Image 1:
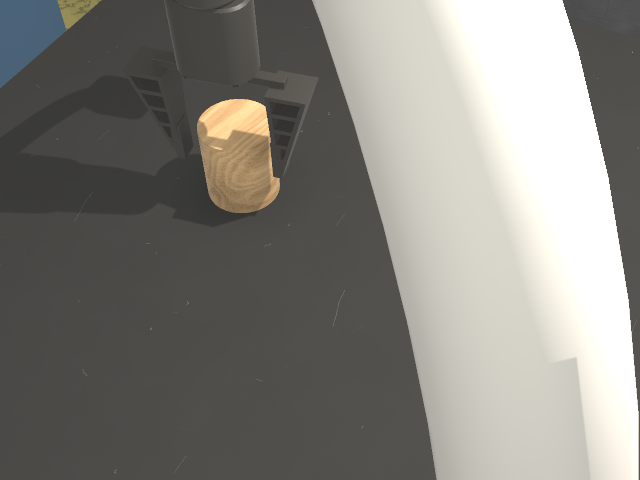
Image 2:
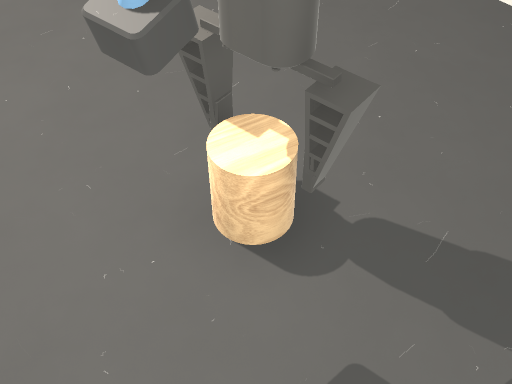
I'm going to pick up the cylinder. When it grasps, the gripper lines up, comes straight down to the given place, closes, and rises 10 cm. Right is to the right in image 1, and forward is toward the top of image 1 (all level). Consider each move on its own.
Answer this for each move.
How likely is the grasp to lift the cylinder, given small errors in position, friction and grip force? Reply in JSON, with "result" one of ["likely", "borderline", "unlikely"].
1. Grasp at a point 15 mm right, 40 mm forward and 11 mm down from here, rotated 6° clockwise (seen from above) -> {"result": "unlikely"}
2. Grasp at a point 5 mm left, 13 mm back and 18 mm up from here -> {"result": "unlikely"}
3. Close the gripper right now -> {"result": "likely"}
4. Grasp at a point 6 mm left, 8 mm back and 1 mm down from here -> {"result": "borderline"}
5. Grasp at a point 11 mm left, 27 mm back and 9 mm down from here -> {"result": "unlikely"}
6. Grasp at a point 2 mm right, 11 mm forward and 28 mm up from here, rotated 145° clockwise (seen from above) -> {"result": "unlikely"}
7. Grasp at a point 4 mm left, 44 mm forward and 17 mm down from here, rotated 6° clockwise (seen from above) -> {"result": "unlikely"}
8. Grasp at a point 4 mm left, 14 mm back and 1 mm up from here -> {"result": "unlikely"}
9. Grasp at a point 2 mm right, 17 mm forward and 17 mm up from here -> {"result": "likely"}
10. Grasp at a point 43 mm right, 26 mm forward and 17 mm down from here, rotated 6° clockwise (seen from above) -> {"result": "unlikely"}
